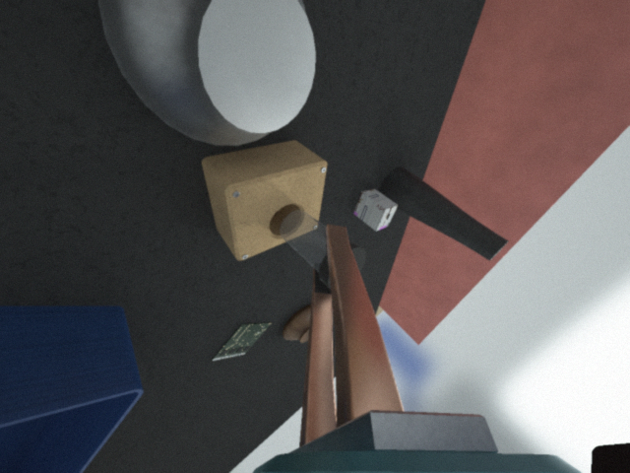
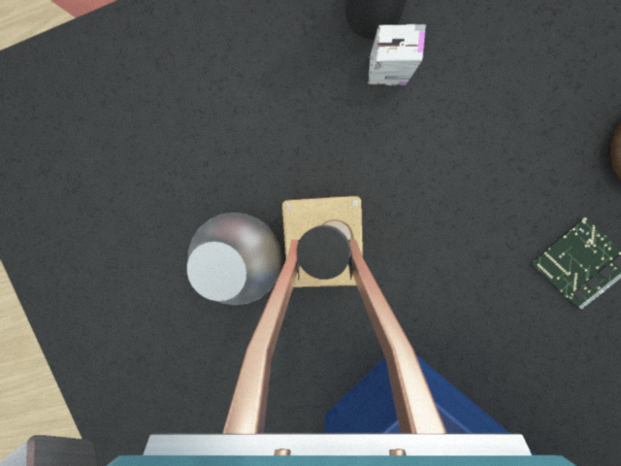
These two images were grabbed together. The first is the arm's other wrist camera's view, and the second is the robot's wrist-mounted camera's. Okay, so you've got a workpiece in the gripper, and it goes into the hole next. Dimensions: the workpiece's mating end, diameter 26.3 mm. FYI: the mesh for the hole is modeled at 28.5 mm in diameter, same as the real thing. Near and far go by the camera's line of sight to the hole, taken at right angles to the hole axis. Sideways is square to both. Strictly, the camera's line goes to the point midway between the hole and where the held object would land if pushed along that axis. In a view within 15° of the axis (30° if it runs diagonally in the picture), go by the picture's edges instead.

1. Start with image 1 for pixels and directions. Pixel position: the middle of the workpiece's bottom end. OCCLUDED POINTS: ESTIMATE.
x=294, y=225
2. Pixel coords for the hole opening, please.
x=287, y=221
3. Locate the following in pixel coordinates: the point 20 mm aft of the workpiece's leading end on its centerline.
x=310, y=238
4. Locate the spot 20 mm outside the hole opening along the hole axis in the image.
x=302, y=237
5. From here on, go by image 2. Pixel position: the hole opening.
x=334, y=238
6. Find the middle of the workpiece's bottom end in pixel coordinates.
x=334, y=236
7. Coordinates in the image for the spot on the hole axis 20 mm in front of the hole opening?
x=334, y=243
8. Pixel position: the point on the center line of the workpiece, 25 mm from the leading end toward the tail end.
x=330, y=242
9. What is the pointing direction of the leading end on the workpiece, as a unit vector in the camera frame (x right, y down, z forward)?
[0.22, -0.15, 0.96]
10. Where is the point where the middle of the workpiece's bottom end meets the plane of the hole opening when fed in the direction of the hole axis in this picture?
x=334, y=235
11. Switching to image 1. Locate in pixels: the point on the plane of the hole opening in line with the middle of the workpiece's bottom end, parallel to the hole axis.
x=290, y=220
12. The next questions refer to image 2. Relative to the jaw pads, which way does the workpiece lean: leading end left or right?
right
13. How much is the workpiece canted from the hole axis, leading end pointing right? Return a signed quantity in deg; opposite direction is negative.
8
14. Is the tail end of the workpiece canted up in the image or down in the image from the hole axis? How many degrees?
0 deg
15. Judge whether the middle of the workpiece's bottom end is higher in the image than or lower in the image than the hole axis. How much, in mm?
2.7 mm higher
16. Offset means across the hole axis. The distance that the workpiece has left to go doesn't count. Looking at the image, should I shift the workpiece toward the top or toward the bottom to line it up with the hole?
Shift it toward the bottom of the image.
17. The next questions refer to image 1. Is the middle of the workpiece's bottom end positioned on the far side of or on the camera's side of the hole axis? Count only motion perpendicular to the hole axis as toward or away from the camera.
far side
